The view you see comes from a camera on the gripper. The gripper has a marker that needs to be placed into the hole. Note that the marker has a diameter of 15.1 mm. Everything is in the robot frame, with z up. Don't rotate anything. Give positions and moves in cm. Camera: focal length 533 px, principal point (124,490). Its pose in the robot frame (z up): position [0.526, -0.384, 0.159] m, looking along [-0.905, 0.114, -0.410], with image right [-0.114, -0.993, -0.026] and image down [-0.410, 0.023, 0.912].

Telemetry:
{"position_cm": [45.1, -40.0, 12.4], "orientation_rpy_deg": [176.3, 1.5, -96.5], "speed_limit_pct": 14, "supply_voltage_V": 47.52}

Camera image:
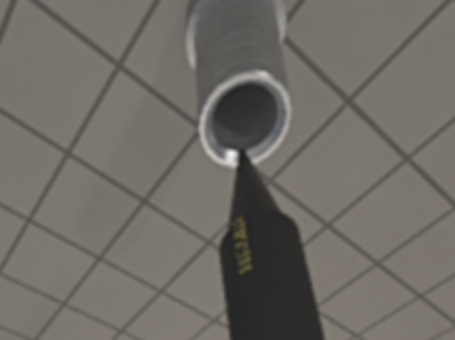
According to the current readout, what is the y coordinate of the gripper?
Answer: -40.0
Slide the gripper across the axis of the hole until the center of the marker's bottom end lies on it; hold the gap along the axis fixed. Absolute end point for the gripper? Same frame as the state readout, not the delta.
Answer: [44.6, -40.2, 12.4]
